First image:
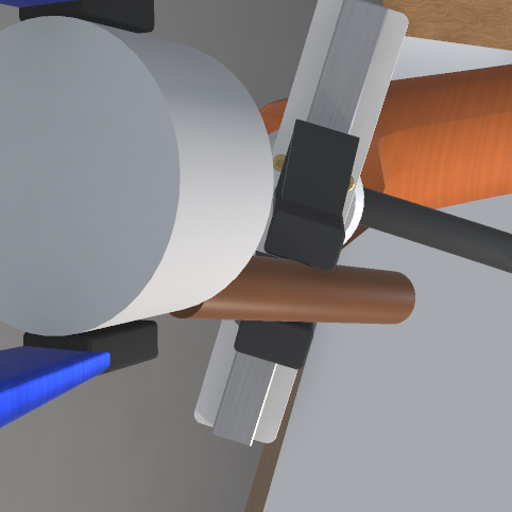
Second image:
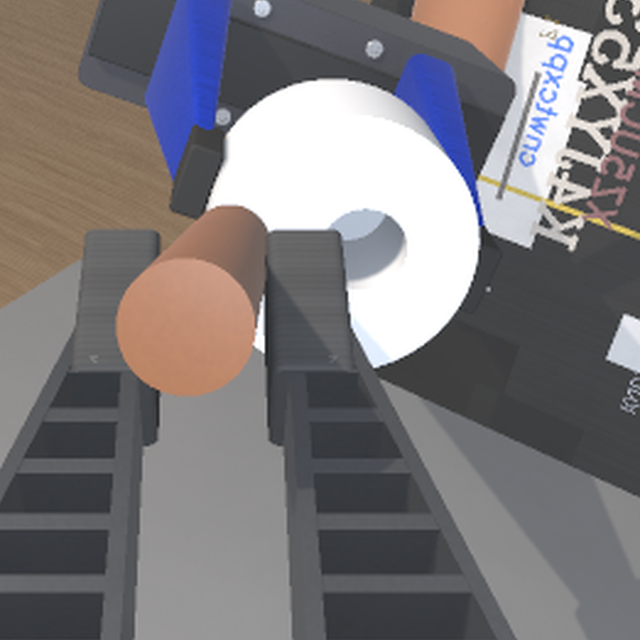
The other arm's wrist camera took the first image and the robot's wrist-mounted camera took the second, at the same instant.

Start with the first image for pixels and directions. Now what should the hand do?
Swing the held peg's tail end 9° toward the top of the picture and 12° away from the viewer, pivoting on its tip. Shift the held peg 23.4 mm toward the top of the picture and 4.5 mm toward the viewer. Then push it straight in.
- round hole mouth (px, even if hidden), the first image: [158, 156]
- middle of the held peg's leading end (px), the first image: [182, 283]
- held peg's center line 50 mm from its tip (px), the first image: [333, 293]
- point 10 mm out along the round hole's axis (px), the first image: [188, 157]
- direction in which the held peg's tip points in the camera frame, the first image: [-0.63, -0.12, -0.77]
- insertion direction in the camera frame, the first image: [-0.46, 0.02, -0.89]
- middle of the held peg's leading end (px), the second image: [229, 245]
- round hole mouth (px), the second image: [363, 250]
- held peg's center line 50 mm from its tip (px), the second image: [206, 289]
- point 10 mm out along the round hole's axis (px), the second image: [370, 271]
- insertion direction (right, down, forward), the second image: [0.01, -0.37, 0.93]
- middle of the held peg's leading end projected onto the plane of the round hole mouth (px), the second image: [229, 221]
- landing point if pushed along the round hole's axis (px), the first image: [146, 289]
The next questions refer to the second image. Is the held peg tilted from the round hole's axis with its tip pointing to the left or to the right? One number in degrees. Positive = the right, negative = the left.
+1
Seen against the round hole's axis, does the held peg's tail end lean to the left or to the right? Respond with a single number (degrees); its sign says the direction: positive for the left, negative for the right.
+1
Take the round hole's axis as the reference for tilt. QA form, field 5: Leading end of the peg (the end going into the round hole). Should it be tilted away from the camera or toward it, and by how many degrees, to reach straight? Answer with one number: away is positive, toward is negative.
-14°
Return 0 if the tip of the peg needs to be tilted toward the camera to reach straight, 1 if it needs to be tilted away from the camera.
0
